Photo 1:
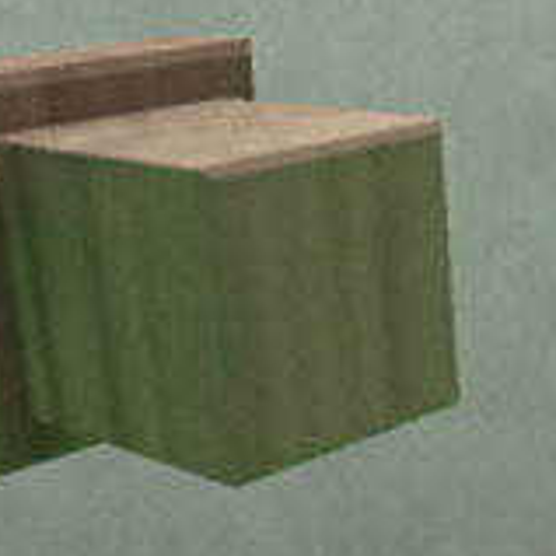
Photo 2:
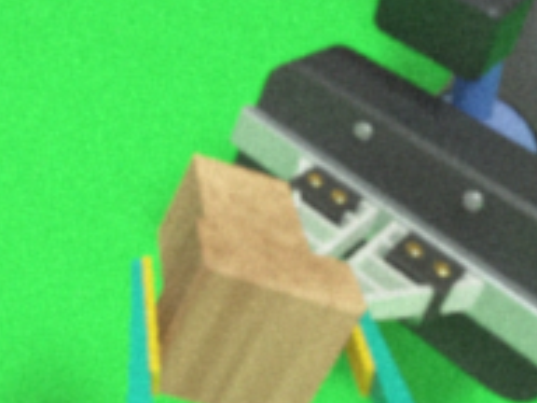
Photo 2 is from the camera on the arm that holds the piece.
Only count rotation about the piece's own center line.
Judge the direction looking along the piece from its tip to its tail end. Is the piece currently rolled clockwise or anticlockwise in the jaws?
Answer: Anticlockwise
